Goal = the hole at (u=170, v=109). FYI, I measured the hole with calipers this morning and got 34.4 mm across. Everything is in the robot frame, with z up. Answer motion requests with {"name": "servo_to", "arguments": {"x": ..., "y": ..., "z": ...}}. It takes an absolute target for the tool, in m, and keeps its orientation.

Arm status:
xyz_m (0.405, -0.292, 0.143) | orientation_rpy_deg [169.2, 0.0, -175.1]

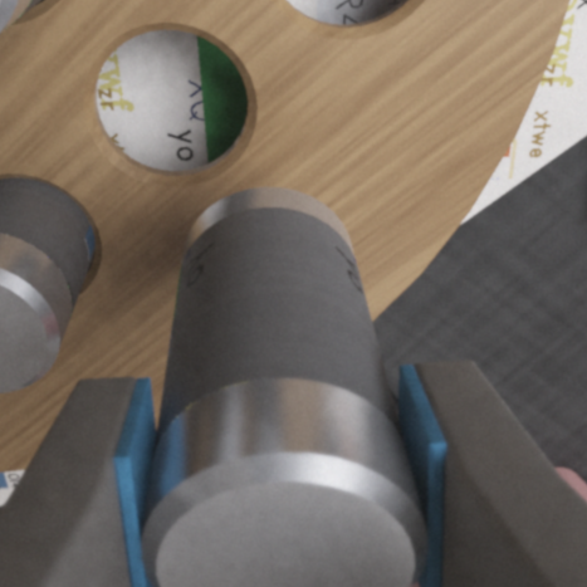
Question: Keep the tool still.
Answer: {"name": "servo_to", "arguments": {"x": 0.405, "y": -0.292, "z": 0.143}}
